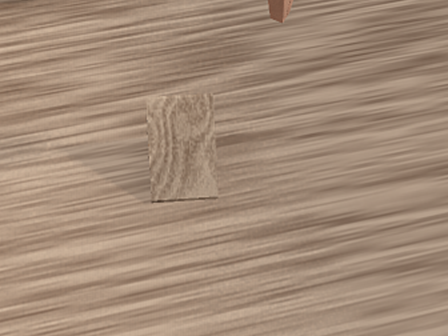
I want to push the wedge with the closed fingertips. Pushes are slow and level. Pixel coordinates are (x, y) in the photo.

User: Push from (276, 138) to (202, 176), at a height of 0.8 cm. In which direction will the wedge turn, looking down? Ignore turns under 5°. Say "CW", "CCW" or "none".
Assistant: CW
